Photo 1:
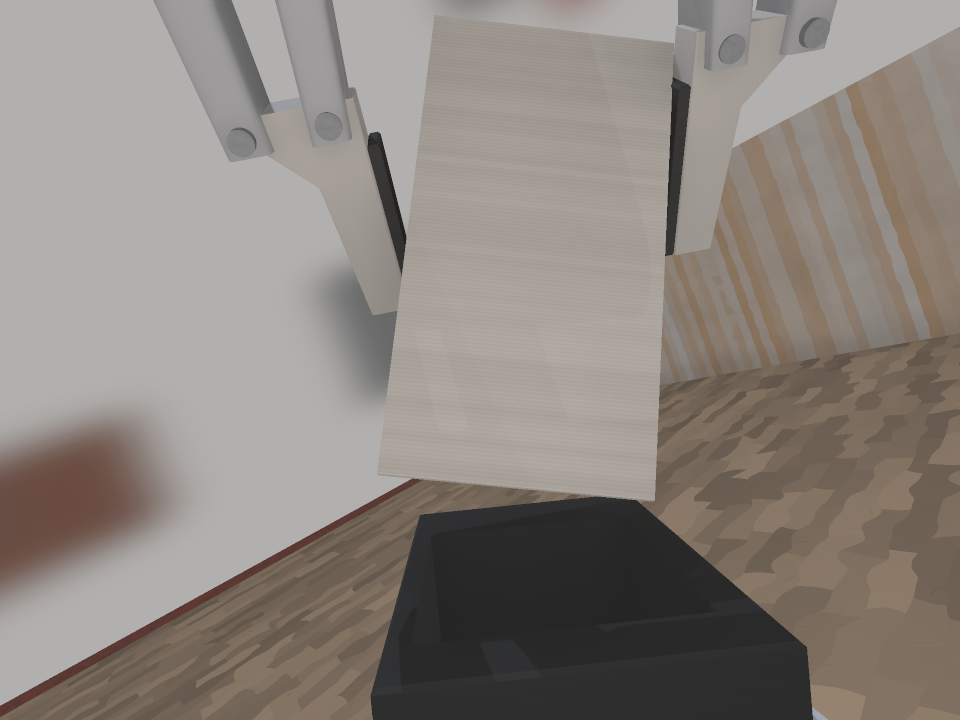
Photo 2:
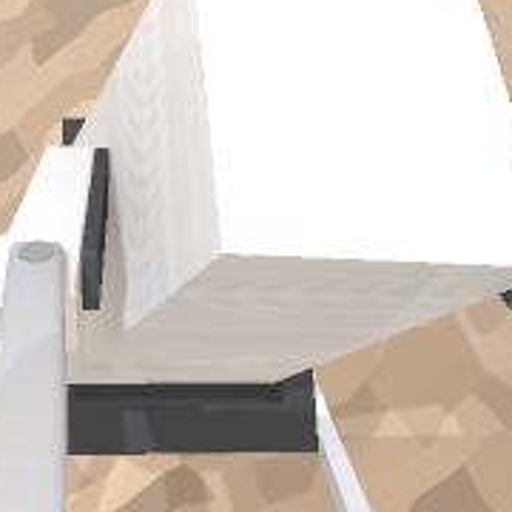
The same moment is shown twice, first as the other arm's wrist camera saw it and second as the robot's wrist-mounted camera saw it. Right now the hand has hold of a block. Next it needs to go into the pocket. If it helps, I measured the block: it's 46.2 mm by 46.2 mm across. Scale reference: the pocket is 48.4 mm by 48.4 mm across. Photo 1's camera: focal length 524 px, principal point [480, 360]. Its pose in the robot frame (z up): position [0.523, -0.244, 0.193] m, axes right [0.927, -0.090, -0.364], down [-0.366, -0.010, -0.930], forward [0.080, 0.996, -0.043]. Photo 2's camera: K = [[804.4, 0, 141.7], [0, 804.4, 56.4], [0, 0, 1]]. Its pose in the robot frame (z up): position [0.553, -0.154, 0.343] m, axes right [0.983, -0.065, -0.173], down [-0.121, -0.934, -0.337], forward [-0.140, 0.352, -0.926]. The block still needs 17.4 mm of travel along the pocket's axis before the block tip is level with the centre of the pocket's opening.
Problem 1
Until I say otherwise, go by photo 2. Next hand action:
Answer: Tilt the block's rear end 11° left and 10° down in the image, pivoting on its tip. Move the block 5.8 mm right and 3.3 mm down in the image. Then guide it straight in.

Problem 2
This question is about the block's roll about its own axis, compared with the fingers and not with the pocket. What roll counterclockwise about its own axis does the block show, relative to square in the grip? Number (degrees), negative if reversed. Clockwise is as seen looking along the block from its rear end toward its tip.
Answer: 3
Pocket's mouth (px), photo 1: [542, 565]
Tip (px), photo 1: [504, 479]
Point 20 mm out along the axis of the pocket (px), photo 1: [533, 467]
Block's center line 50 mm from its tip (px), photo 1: [524, 251]
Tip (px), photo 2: [163, 271]
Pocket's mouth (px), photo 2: [178, 294]
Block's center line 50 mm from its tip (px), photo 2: [256, 188]
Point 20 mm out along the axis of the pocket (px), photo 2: [191, 286]
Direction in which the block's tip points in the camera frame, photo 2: [-0.29, 0.50, 0.82]
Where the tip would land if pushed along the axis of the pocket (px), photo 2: [154, 279]
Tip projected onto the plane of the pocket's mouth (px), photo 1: [512, 561]
